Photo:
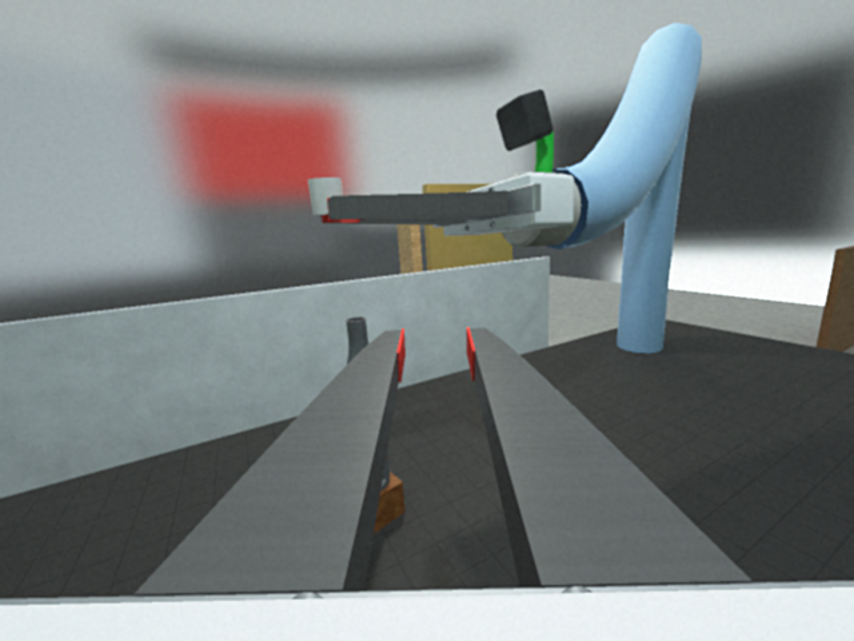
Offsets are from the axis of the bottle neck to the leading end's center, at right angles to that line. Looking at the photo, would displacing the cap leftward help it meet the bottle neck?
No

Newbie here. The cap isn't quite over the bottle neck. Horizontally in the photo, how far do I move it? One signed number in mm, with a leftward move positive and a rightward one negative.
-8.9 mm
